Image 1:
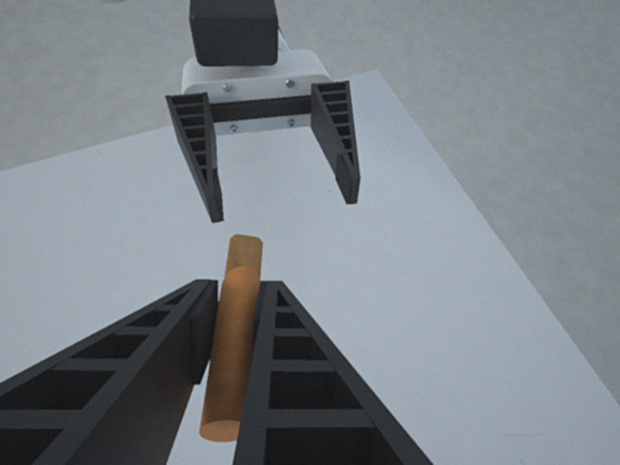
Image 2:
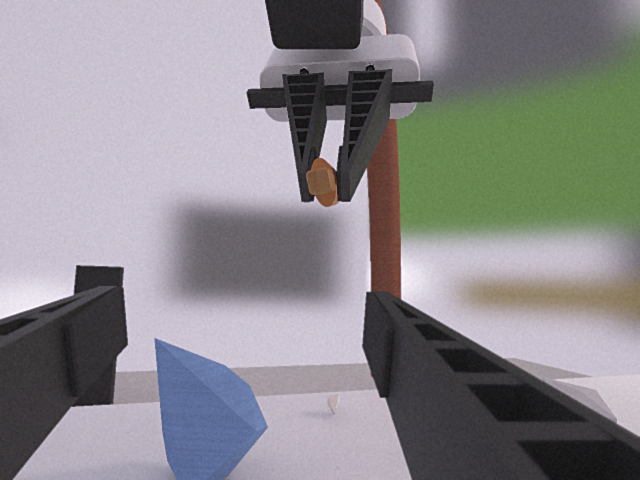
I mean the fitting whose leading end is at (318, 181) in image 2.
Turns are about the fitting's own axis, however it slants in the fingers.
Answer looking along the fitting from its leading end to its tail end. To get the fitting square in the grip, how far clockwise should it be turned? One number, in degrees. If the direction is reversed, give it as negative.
11
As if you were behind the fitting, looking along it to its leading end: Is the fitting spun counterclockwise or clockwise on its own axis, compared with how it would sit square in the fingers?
Clockwise
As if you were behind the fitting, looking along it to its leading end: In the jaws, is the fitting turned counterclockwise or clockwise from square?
Clockwise
